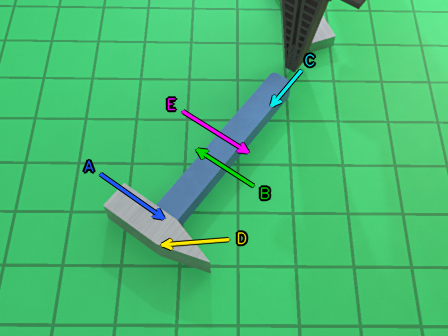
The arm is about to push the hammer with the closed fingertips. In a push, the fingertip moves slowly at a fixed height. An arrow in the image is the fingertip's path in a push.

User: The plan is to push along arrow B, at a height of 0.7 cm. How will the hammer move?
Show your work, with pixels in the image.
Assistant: The push goes from (252, 185) to (198, 150).
In the image, it goes mostly left.
The center of mass is at (161, 217).
The push's line passes above the center of mass.
Pushing left, above the center of mass, turns it counterclockwise.
Answer: It slides, and turns counterclockwise by about 25° (seen from above).
